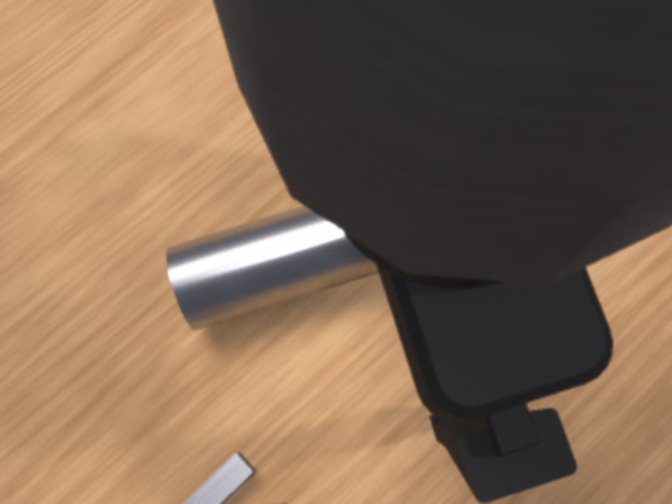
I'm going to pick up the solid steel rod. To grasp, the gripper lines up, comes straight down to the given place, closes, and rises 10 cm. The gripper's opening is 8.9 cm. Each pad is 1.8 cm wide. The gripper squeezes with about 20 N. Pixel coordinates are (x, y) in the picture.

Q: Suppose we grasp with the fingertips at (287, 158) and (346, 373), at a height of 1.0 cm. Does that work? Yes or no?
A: Yes
